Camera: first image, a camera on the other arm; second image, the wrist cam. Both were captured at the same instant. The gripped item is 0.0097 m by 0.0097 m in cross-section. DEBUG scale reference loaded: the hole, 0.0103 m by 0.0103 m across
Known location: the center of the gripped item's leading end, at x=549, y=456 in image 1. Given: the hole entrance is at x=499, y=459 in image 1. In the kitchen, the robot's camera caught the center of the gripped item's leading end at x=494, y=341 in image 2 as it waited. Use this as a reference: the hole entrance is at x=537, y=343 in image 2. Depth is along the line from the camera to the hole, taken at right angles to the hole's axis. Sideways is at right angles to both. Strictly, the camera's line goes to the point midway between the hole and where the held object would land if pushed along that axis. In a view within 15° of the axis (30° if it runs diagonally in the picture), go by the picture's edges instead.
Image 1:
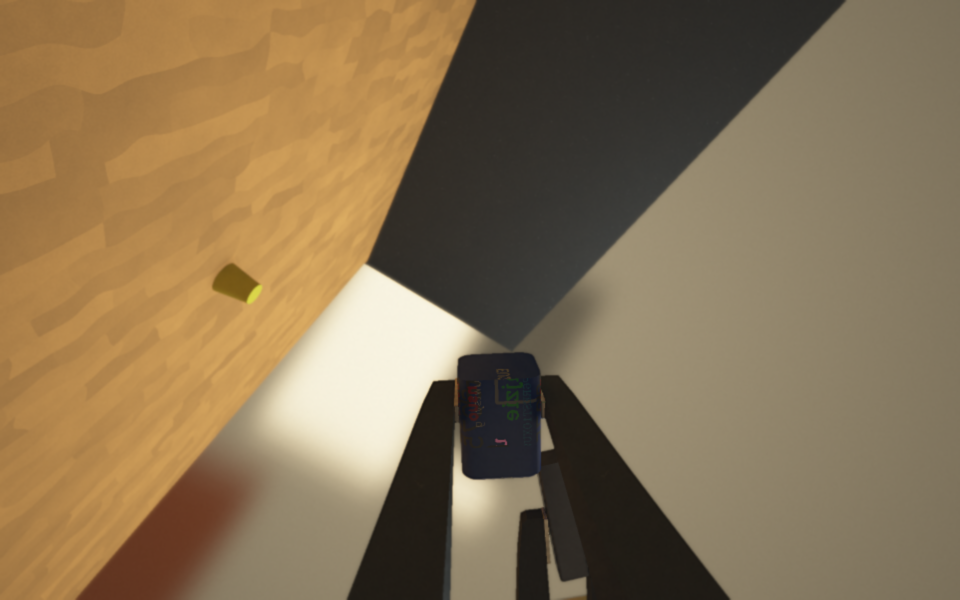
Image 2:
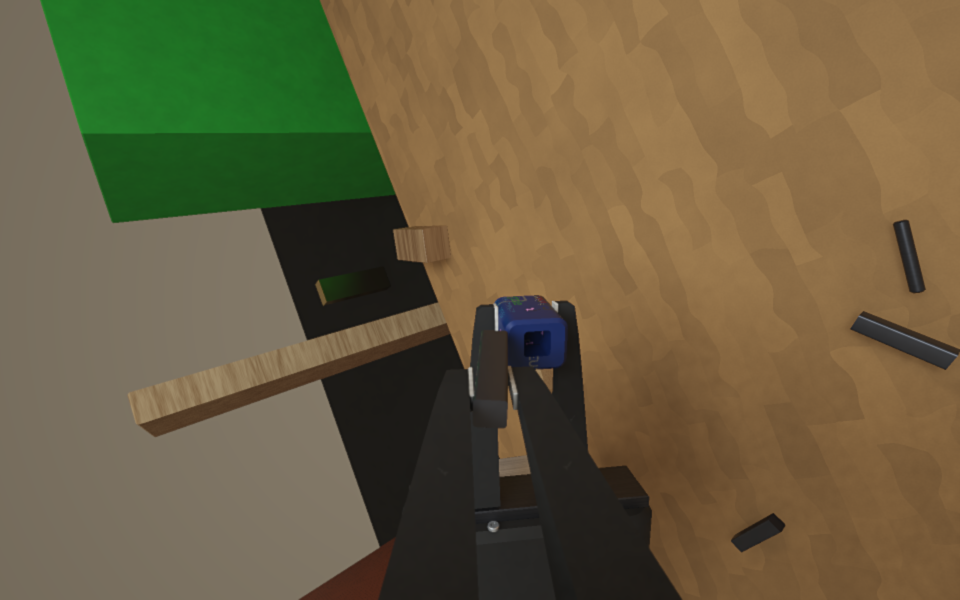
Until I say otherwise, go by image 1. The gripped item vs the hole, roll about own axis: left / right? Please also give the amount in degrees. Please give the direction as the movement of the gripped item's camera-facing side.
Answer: right, 2°
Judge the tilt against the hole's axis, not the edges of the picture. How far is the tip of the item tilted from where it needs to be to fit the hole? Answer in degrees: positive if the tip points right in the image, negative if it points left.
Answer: -11°
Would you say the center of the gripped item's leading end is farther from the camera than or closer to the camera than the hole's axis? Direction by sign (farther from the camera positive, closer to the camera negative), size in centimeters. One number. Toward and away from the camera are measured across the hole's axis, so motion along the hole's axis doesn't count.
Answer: +0.46
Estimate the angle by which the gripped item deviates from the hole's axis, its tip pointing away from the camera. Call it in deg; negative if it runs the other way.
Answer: +7
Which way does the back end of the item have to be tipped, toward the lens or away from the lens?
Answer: Away from the lens
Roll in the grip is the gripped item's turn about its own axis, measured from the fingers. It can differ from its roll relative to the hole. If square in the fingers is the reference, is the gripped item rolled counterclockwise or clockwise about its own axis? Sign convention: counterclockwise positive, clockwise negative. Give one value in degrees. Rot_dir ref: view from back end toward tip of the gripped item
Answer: -2
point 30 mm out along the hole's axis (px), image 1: x=501, y=538
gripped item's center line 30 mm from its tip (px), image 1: x=566, y=541
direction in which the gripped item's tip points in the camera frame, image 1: [-0.21, -0.97, -0.10]
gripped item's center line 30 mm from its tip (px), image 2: x=491, y=392
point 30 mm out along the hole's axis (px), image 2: x=560, y=381
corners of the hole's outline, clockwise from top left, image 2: x=524, y=331, x=551, y=330, x=550, y=355, x=523, y=357
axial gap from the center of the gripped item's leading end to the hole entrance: 0.18 cm
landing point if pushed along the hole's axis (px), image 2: x=493, y=340
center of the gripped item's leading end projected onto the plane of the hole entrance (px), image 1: x=549, y=452
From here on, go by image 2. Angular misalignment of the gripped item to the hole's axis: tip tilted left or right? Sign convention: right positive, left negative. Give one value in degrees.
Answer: +12
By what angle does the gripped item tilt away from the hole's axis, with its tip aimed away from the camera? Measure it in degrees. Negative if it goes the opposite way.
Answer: -3
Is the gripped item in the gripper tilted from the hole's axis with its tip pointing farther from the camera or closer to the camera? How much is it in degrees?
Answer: closer, 3°
